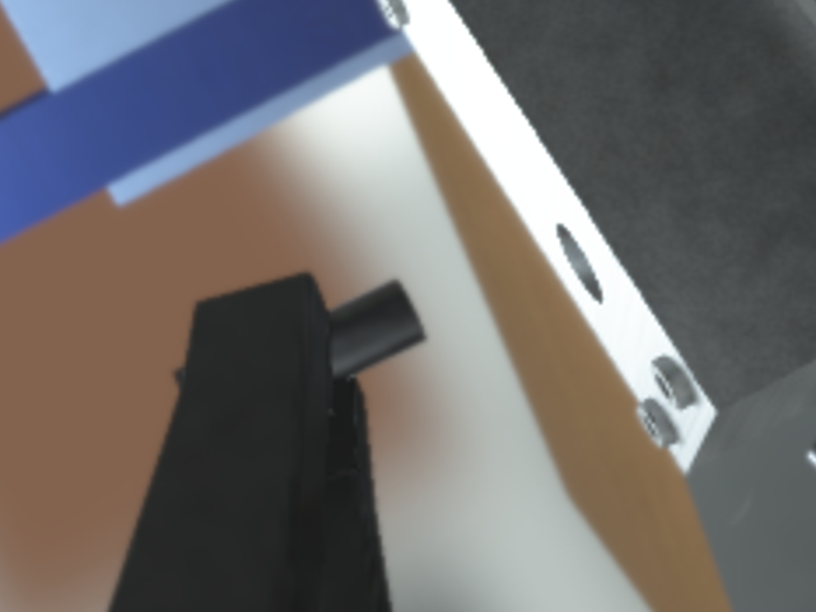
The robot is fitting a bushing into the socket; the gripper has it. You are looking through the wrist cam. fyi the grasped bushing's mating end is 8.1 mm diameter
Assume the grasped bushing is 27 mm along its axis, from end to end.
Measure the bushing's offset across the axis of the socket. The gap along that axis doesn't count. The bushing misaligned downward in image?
No
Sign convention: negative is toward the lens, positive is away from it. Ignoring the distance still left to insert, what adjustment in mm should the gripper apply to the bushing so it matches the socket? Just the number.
-5
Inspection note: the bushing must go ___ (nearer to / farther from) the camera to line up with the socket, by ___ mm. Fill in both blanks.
Nearer to, 5 mm
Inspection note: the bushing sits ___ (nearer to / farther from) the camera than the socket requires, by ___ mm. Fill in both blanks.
Farther from, 5 mm
